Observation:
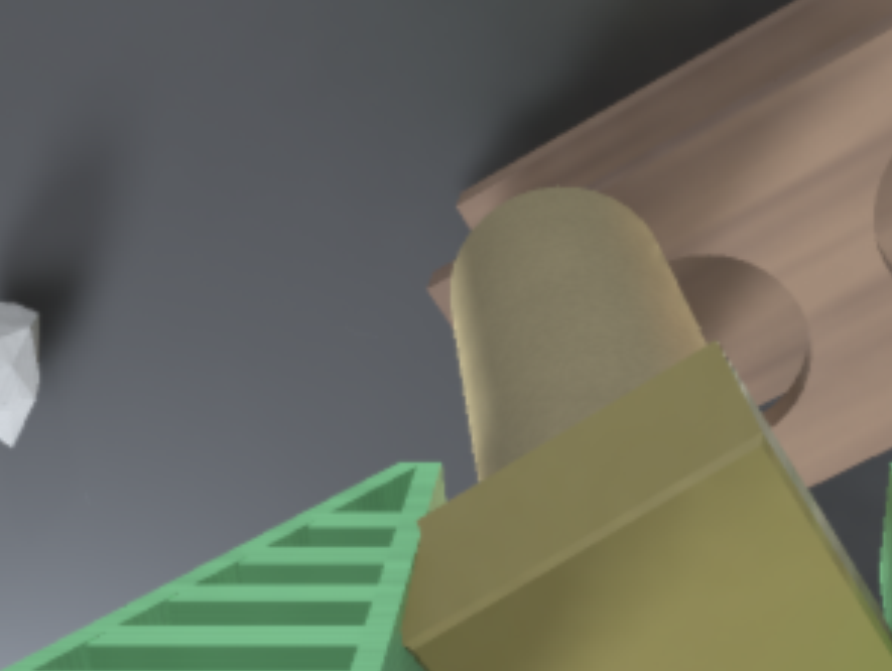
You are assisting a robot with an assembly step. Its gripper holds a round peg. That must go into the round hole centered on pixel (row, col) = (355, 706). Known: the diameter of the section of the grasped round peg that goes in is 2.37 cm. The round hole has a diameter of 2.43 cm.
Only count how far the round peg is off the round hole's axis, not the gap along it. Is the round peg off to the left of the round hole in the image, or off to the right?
It's off to the left.

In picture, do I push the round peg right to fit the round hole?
Yes

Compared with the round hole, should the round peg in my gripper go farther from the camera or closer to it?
It should go farther from the camera.

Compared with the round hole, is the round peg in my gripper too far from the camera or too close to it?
It's too close to the camera.

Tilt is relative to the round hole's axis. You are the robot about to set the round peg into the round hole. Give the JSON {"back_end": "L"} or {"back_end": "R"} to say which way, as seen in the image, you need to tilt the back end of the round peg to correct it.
{"back_end": "L"}

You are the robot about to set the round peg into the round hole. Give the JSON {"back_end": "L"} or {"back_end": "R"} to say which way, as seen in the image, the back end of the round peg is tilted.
{"back_end": "R"}
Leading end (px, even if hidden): [558, 288]
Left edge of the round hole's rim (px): [600, 349]
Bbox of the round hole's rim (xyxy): [601, 255, 811, 448]
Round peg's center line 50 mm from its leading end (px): [628, 512]
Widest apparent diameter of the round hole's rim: 211 px
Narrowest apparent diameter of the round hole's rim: 193 px
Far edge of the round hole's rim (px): [698, 449]
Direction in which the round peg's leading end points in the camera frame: [-0.17, -0.52, 0.84]
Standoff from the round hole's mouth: 5.9 mm
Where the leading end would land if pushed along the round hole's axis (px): [562, 269]
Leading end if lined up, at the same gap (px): [707, 376]
